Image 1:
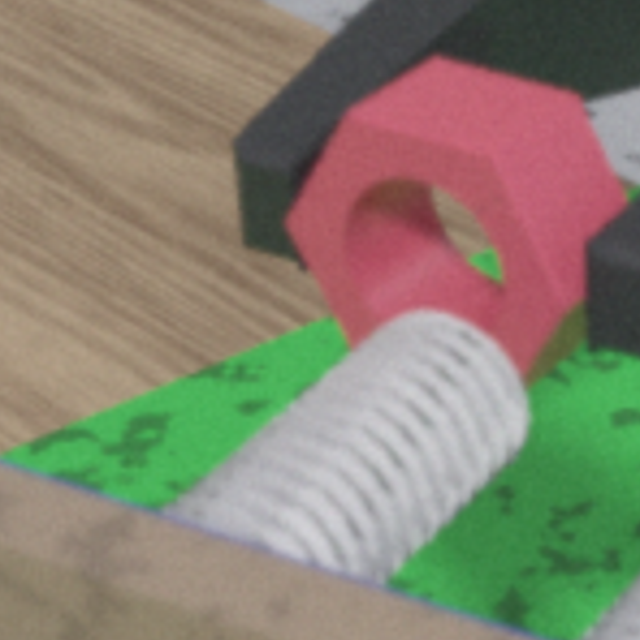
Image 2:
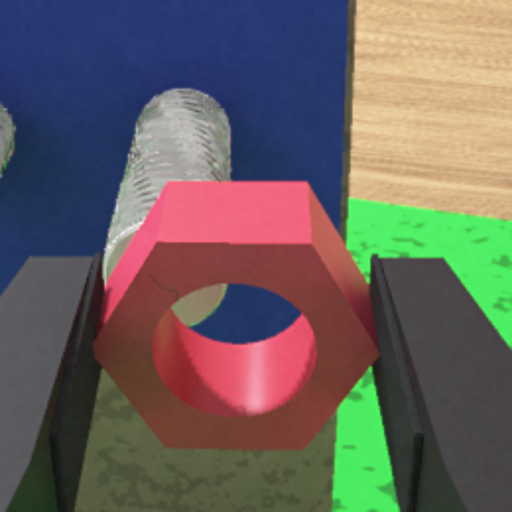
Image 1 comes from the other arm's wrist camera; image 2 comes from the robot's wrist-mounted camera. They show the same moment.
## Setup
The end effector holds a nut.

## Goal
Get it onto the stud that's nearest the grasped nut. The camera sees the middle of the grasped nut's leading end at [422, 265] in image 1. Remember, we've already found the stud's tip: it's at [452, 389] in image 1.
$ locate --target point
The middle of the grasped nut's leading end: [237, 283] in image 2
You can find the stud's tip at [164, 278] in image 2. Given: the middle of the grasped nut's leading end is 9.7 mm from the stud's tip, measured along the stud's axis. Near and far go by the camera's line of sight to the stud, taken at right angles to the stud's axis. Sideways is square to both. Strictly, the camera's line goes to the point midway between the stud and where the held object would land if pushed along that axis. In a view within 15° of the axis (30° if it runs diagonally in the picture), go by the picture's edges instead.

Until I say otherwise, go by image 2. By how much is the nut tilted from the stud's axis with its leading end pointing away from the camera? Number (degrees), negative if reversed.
-3

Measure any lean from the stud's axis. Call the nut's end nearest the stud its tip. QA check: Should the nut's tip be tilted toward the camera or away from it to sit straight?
The tip should be tilted 3° away from the camera.

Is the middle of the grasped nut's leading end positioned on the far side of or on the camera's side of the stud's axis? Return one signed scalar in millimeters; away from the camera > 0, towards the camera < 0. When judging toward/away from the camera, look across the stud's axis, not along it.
-5

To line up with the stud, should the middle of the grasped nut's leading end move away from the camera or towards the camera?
Away

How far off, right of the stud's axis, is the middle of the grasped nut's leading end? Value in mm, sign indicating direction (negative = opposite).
9

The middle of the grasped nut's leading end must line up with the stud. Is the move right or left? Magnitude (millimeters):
Left, 9 mm

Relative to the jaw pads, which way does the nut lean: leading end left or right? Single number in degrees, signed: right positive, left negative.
2

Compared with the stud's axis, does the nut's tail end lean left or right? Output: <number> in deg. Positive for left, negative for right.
1
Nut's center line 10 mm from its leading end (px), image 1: [486, 220]
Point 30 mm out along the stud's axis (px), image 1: [627, 233]
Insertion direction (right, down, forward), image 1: [-0.44, 0.49, -0.75]
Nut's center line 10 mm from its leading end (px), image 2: [235, 333]
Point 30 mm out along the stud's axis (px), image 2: [146, 423]
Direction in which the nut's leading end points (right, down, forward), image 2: [0.03, -0.38, 0.93]
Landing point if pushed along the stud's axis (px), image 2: [237, 244]
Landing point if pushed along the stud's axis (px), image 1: [360, 317]

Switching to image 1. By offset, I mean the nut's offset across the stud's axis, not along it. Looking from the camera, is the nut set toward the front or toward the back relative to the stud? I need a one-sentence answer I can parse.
It is set toward the back.

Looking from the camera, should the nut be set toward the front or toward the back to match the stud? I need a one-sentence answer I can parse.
It should be set toward the front.
